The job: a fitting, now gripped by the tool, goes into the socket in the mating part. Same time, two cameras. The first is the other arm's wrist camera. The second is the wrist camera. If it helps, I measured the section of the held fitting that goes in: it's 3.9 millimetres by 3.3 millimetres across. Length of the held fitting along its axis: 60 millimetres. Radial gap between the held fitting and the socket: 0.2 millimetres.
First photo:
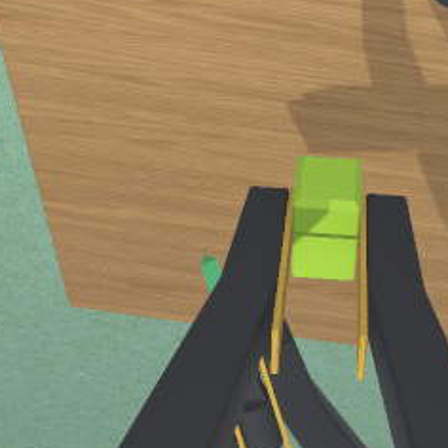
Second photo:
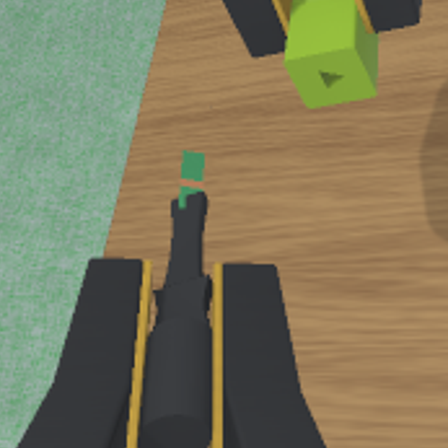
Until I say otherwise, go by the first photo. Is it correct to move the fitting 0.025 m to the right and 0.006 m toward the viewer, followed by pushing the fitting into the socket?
No. Tilt the fitting's rear end 12 deg to the left and 14 deg away from the viewer, pivoting on its leading end. Turn it 2 deg anticlockwise, as seen from its rear end. Then make that move, and push it straight in.
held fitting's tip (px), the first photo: (207, 259)
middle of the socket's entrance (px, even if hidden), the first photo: (324, 251)
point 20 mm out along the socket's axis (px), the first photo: (321, 304)
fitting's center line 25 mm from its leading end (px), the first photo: (232, 341)
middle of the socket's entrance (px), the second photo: (330, 78)
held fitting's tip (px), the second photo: (192, 157)
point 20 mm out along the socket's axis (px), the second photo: (322, 171)
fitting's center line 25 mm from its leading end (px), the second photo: (186, 251)
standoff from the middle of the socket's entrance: 0.010 m
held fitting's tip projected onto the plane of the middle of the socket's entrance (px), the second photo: (201, 114)
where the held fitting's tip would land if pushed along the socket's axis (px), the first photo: (205, 232)
